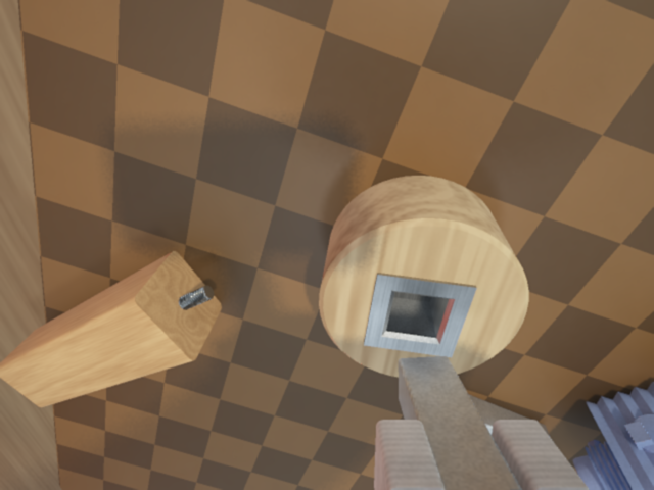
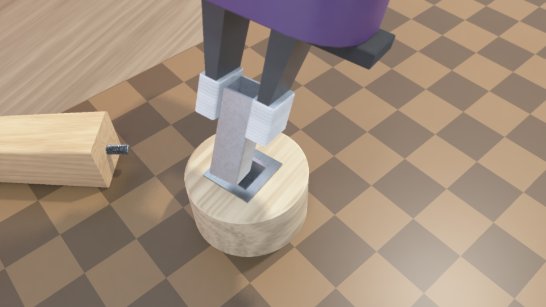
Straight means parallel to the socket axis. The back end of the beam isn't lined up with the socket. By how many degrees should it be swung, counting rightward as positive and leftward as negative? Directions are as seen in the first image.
-9°
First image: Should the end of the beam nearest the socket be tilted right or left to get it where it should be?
right
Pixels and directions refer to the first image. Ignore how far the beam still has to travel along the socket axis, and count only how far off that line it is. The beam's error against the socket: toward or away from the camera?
Away
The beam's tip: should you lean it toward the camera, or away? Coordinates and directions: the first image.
toward
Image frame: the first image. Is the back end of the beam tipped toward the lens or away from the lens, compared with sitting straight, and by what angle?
Toward the lens, 15°
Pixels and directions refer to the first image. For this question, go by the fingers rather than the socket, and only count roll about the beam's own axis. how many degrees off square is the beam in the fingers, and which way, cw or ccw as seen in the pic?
3° ccw
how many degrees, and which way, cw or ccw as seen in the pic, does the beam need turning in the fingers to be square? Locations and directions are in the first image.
3° cw
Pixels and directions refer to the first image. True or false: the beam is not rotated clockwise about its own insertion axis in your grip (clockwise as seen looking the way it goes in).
True
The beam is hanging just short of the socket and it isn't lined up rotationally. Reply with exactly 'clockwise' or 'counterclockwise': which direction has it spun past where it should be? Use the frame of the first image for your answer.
counterclockwise
